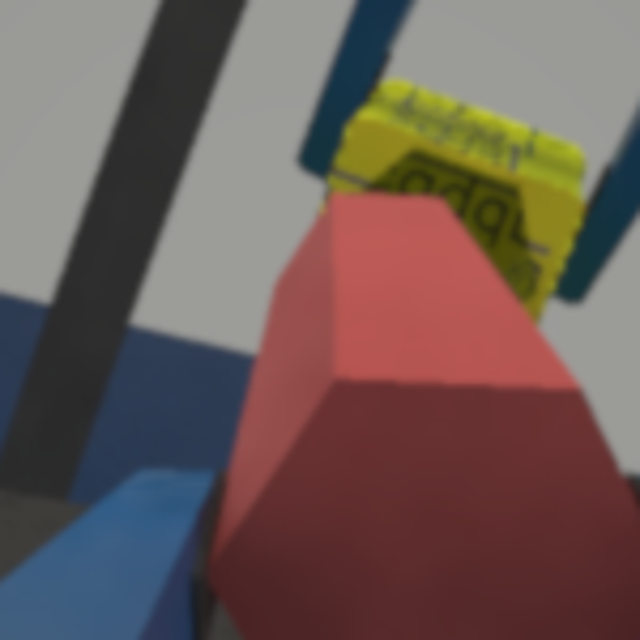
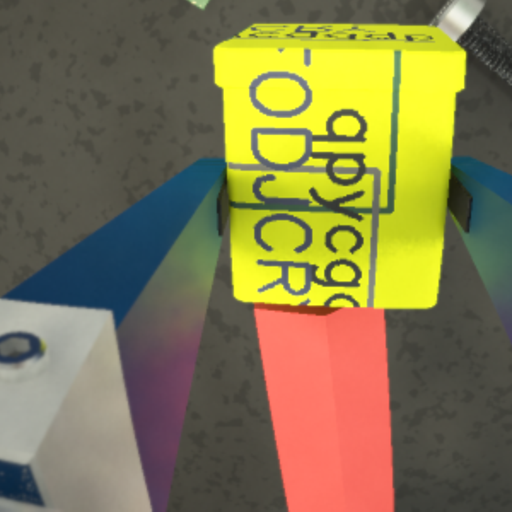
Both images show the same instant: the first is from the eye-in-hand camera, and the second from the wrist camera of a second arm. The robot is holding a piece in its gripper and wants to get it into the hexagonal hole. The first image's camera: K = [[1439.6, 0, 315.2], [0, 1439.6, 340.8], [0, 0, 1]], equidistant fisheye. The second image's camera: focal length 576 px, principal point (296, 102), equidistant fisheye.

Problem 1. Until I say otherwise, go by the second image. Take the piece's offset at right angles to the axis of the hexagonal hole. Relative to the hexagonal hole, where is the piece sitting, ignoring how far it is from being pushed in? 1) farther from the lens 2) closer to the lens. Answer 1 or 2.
1
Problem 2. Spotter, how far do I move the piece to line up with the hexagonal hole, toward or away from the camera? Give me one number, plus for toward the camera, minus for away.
+6.6 mm
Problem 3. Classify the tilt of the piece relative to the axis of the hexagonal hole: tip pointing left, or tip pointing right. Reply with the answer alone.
Left
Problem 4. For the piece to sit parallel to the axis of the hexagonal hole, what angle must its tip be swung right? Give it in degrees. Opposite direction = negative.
6
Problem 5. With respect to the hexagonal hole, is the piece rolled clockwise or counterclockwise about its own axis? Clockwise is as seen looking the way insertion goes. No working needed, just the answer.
Counterclockwise
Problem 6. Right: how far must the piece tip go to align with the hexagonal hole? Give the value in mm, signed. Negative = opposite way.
5.9
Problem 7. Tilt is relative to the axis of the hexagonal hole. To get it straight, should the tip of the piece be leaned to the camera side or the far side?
Lean it 7° to the camera side.
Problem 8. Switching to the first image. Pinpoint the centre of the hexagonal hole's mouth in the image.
(434, 254)
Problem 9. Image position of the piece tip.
(382, 287)
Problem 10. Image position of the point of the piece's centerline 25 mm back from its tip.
(387, 314)
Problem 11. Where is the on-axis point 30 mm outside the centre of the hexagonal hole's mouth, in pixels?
(418, 294)
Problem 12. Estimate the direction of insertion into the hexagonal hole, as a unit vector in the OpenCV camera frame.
[0.16, -0.27, 0.95]
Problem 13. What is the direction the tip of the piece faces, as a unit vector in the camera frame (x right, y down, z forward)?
[0.01, -0.20, 0.98]
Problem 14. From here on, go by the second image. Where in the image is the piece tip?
(313, 284)
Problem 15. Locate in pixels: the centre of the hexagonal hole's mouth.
(338, 262)
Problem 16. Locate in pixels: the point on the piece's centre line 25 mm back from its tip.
(322, 364)
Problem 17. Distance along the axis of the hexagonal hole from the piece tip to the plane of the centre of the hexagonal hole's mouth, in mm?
10.5 mm
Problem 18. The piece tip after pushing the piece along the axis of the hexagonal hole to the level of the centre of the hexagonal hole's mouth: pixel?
(314, 249)
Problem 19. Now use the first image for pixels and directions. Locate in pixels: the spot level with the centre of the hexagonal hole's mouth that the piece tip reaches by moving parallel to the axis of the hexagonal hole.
(388, 274)
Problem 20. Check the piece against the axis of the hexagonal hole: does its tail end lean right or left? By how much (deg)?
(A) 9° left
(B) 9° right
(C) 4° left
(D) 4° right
B
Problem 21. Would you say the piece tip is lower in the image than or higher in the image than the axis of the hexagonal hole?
Lower
